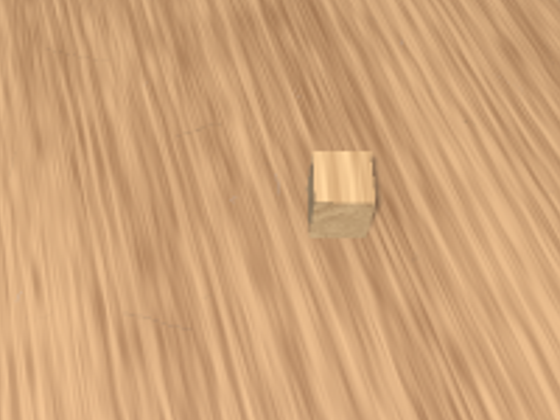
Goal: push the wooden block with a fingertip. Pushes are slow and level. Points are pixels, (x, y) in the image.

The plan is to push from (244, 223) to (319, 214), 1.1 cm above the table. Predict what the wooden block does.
It slides, and turns counterclockwise by about 25° (seen from above).
